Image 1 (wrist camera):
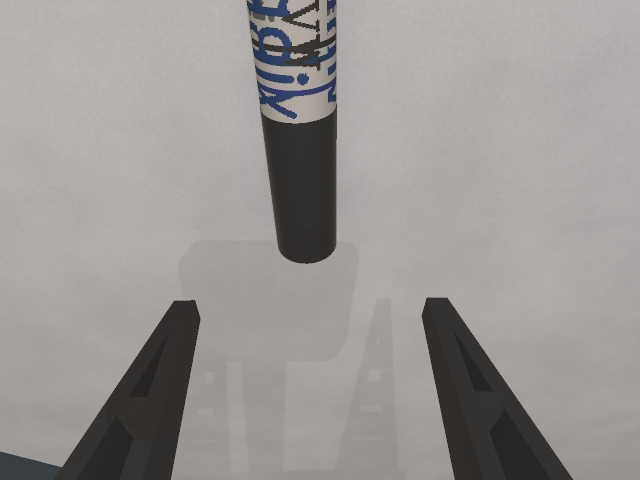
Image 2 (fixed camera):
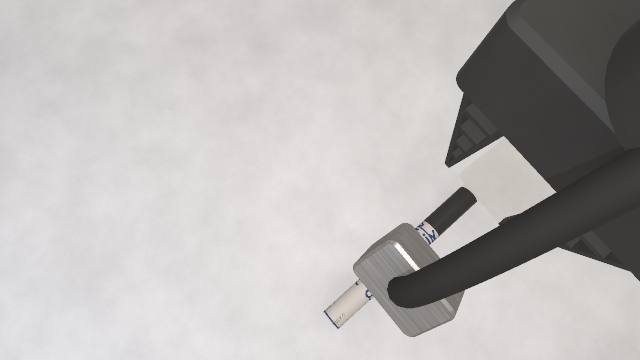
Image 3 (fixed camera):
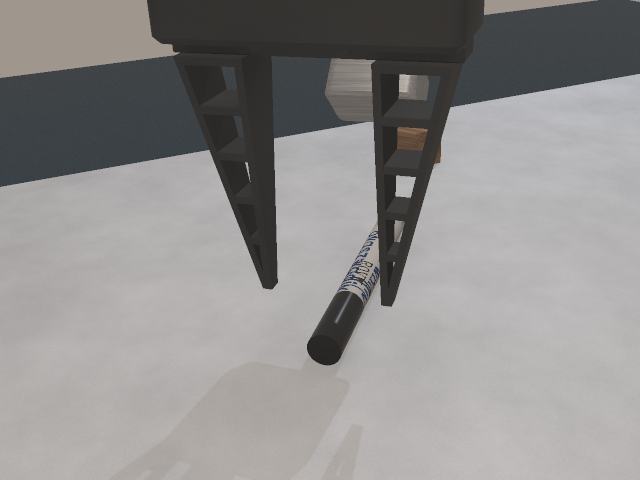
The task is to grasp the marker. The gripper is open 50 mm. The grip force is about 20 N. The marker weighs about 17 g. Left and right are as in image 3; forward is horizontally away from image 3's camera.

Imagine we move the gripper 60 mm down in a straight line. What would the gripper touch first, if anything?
The table
